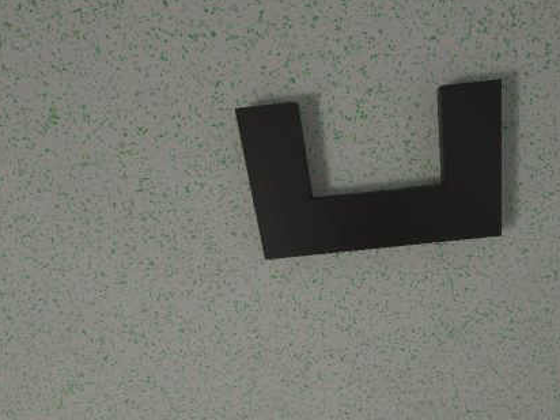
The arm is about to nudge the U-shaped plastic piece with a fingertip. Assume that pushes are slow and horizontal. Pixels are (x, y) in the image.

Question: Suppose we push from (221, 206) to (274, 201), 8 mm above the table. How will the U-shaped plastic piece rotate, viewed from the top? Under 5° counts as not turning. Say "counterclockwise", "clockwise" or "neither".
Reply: neither
